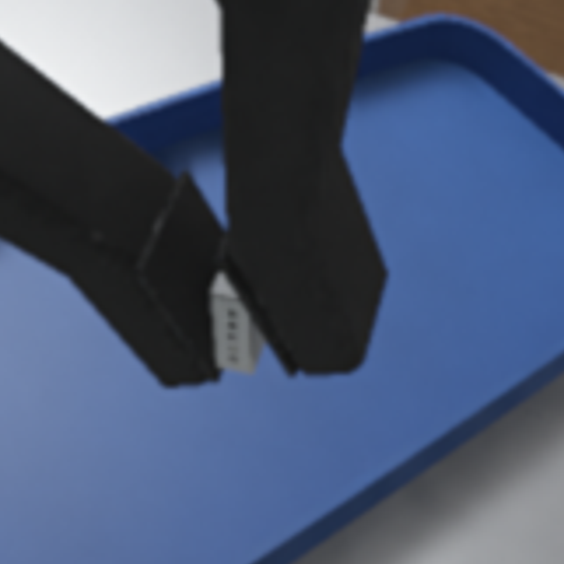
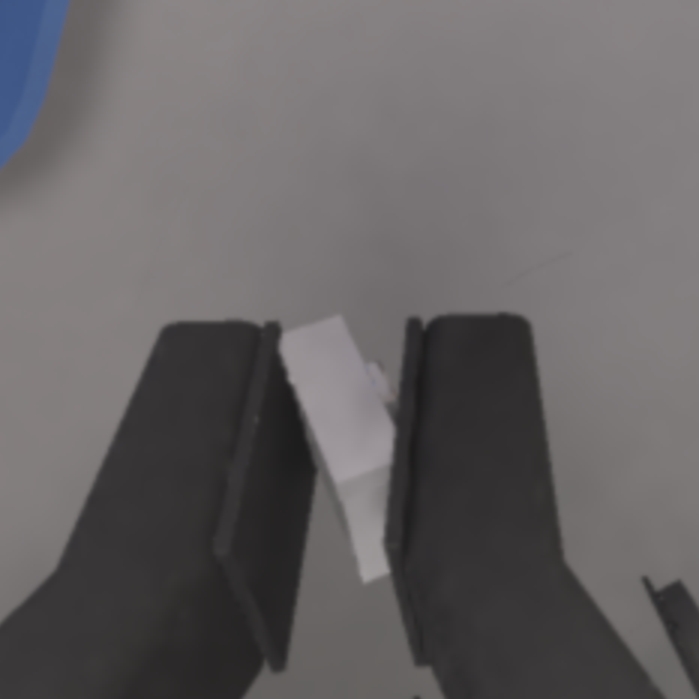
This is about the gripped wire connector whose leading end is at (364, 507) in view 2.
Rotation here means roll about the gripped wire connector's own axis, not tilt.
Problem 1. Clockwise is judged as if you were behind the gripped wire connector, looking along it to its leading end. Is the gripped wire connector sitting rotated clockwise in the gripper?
No
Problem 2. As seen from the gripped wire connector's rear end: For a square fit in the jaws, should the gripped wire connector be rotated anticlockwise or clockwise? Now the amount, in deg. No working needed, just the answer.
Clockwise, 25°
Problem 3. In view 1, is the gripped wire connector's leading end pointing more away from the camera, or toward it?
Toward
